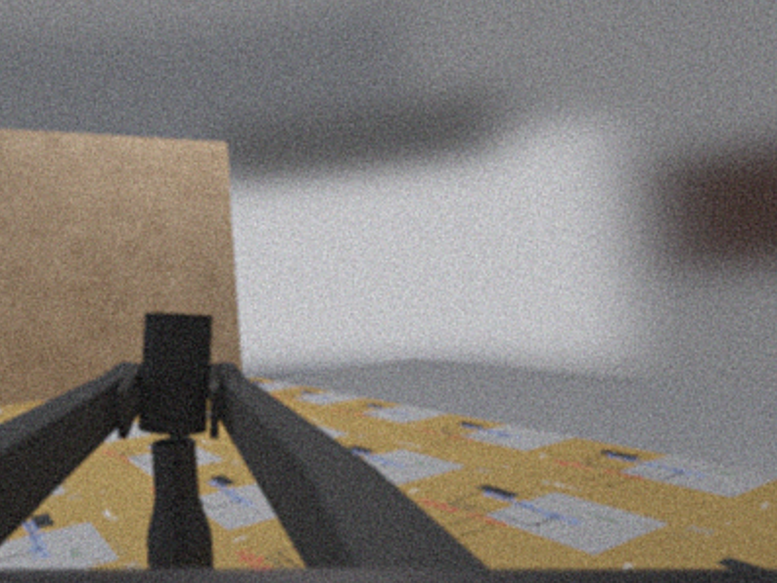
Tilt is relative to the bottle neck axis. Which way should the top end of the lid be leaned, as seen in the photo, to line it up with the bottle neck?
Left

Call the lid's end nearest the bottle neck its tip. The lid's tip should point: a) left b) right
b

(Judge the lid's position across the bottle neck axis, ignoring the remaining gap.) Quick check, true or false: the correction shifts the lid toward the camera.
False
